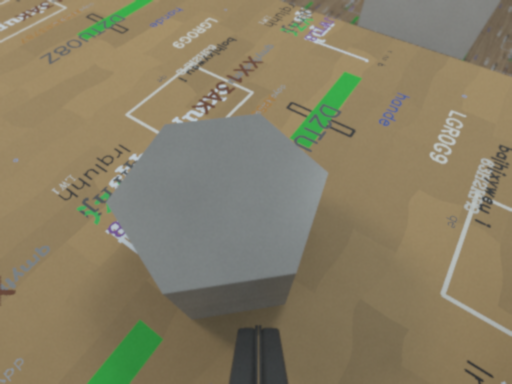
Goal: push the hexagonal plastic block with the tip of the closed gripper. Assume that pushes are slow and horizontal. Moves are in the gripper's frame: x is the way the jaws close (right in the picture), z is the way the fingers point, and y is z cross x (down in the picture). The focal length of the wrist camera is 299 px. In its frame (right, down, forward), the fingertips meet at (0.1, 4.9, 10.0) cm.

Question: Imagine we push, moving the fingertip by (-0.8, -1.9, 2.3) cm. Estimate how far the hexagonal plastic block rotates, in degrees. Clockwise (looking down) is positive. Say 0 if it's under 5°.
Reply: 0
